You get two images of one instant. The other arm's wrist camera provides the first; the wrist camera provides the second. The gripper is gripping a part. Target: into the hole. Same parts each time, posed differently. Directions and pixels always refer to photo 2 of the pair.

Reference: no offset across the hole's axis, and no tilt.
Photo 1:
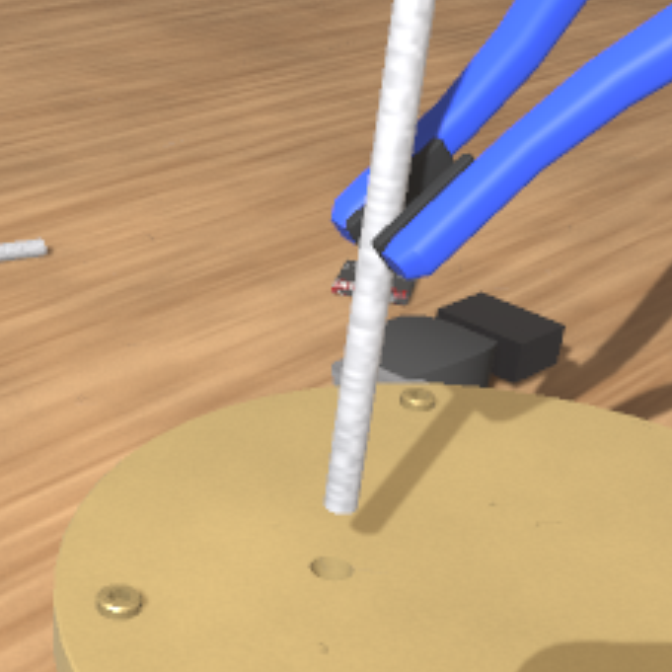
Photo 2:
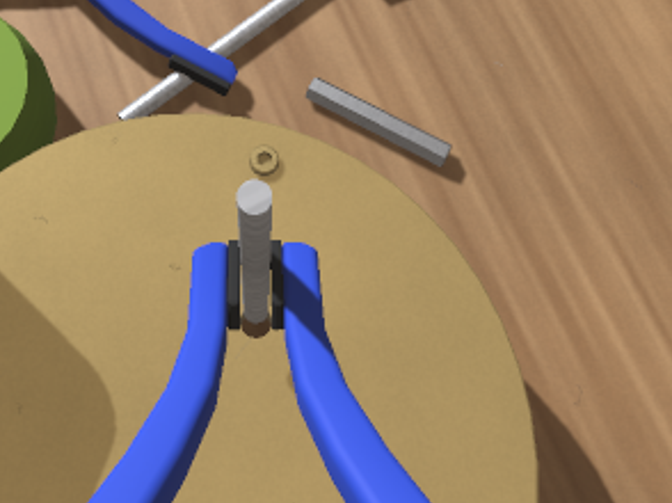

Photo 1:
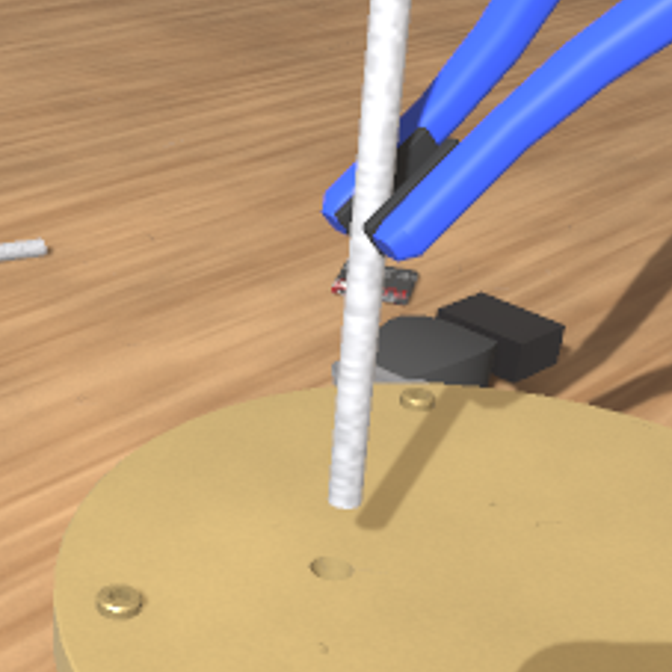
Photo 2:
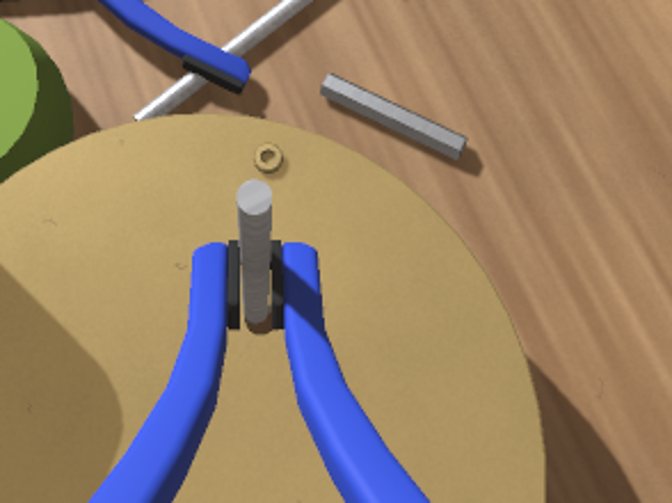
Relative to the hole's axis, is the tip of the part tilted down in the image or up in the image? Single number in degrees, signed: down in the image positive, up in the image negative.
0
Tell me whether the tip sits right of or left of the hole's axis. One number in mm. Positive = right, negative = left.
0
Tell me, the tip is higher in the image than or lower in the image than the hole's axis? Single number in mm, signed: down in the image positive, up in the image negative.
1
